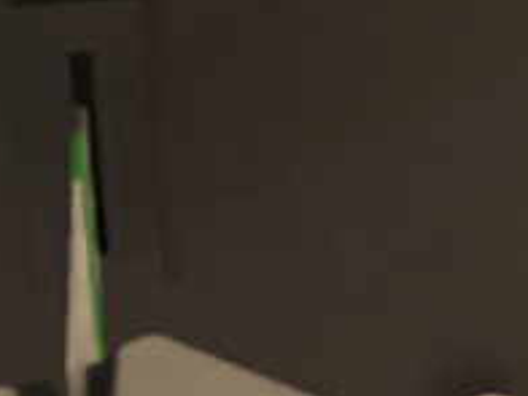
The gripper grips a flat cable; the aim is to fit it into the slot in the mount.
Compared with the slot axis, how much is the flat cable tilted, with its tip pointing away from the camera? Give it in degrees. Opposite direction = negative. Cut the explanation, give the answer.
0
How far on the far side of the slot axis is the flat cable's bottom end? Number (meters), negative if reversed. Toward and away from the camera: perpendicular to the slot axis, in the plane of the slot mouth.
0.0022
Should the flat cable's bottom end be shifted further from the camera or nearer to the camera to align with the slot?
nearer
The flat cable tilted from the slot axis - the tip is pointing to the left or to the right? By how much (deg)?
0°
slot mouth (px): (89, 156)
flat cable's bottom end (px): (88, 201)
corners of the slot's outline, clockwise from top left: (68, 55), (90, 53), (108, 255), (87, 256)
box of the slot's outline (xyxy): [68, 53, 108, 256]
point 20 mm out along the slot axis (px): (89, 345)
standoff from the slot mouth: 0.0018 m
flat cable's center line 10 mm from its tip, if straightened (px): (88, 291)
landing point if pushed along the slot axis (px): (88, 187)
